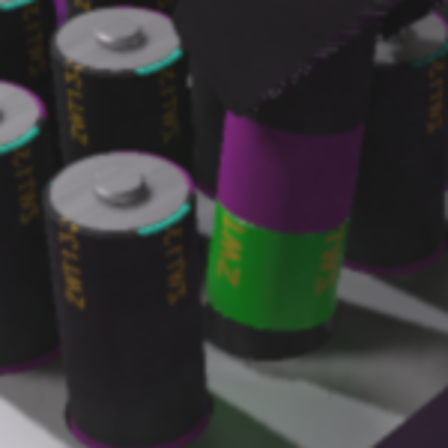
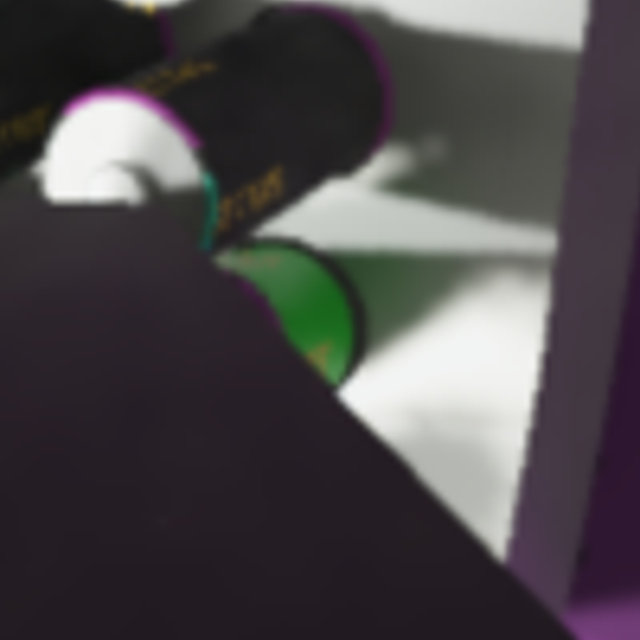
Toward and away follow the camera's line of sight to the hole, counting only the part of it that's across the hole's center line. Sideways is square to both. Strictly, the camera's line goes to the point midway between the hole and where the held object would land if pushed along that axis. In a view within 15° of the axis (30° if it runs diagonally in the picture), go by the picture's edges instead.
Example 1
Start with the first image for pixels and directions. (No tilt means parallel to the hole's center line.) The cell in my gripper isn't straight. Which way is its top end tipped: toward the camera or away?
Away from the camera.
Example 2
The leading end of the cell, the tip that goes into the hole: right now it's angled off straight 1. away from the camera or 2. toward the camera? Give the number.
2
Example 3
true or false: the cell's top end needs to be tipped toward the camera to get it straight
true
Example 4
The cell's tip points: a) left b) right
a
